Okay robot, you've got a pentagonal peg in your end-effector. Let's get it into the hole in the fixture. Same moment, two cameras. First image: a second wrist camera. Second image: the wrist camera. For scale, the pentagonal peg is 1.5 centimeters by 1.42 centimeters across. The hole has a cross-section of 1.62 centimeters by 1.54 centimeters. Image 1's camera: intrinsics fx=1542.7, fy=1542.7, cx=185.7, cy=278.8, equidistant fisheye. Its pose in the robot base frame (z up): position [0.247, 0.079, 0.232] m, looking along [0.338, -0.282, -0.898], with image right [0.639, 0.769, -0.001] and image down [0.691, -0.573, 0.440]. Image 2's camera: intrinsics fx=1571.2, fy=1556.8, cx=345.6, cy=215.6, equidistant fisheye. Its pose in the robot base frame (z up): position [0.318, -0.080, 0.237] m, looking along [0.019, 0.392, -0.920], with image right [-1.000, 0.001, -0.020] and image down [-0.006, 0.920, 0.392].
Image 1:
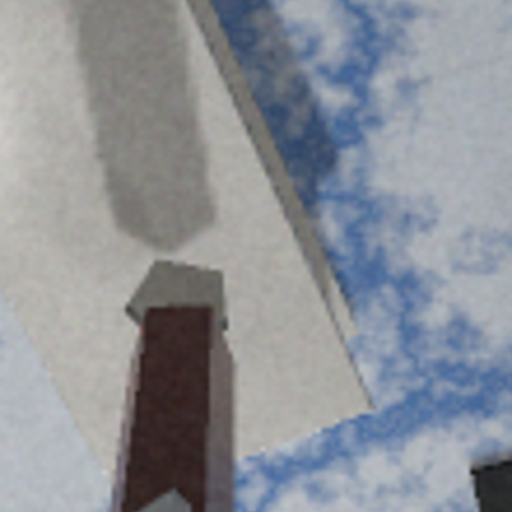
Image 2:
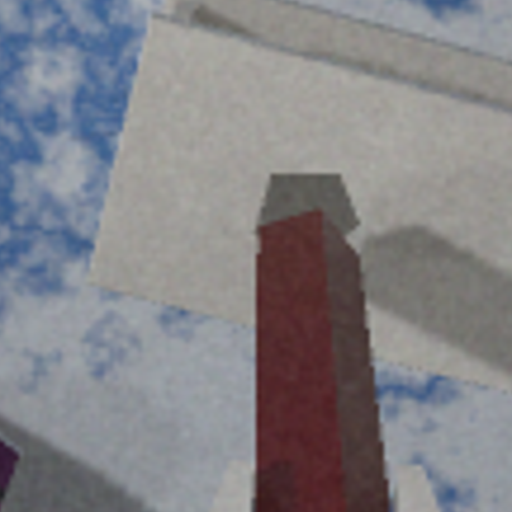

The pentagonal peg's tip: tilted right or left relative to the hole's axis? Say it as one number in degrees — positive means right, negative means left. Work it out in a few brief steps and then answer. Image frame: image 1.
Tip at [181, 343]
30 mm back along its center line: [174, 442]
If it were straight, that would be at [180, 455]
The difference has a component of 6.2 px left
At about 7.9 px/mm, that's 6.2 / 7.9 = 0.8 mm
Its tail end leans asin(0.8 / 30) = 2° that way, so its tip points right
Answer: +2
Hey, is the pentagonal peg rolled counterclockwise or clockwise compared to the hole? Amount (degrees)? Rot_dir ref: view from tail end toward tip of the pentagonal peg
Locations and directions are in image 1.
counterclockwise, 15°
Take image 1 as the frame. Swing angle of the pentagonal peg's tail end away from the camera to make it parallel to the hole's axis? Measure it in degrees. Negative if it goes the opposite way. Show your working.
If it were straight, the pentagonal peg would be seen about 28° from end-on
It's seen about 25° from end-on
Its tail end leans 28 - 25 = 3° closer to the camera, so its tip points farther from the camera
Answer: +3
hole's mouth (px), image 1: [179, 305]
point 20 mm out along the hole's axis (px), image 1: [178, 370]
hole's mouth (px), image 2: [307, 217]
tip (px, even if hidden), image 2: [303, 253]
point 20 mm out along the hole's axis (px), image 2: [301, 274]
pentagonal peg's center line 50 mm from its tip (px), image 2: [312, 444]
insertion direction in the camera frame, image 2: [0.02, -0.39, 0.92]
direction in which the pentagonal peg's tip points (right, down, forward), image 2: [-0.05, -0.41, 0.91]
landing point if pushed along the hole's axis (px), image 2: [306, 218]
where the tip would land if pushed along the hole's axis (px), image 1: [181, 304]
